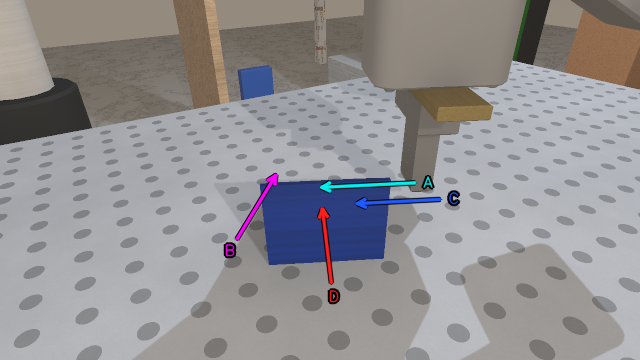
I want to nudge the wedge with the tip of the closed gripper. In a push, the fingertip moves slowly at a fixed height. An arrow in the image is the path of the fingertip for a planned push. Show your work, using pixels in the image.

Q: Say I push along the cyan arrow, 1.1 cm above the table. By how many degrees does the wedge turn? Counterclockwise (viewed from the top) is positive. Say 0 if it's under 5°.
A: Center of mass: (322, 205)
Path: (414, 182) to (321, 187)
Looking along the push, its line passes 2.3 cm right of the center of mass.
Pushing on the right turns it counterclockwise.
Answer: 29
